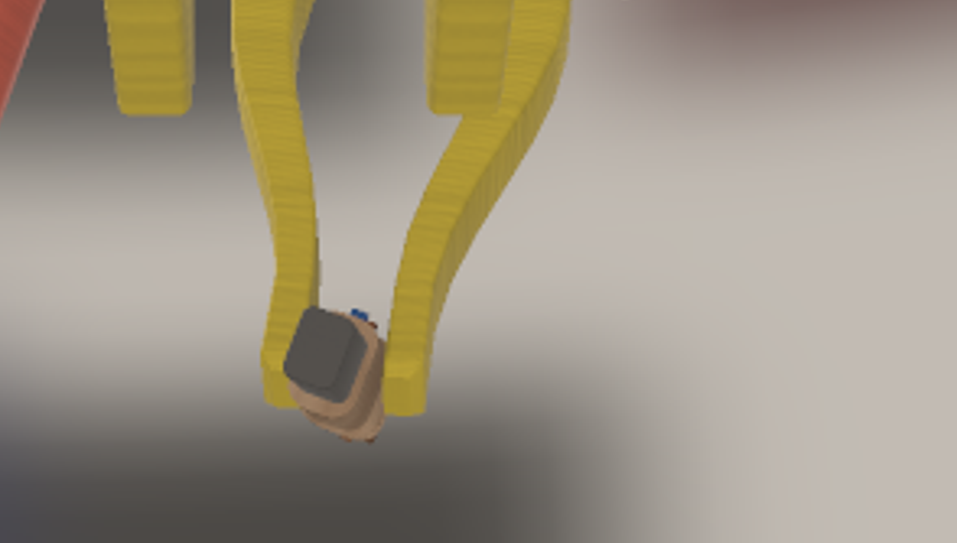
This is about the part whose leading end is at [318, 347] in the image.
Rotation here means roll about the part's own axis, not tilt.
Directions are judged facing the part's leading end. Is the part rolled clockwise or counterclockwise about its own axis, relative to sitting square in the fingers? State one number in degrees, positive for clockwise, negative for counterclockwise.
17

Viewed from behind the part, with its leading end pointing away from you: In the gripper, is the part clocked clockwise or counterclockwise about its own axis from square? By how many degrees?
17° counterclockwise

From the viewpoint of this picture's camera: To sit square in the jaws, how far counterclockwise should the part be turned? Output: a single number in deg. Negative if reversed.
17

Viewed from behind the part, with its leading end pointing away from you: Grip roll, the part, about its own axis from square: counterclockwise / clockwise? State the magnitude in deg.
17° counterclockwise
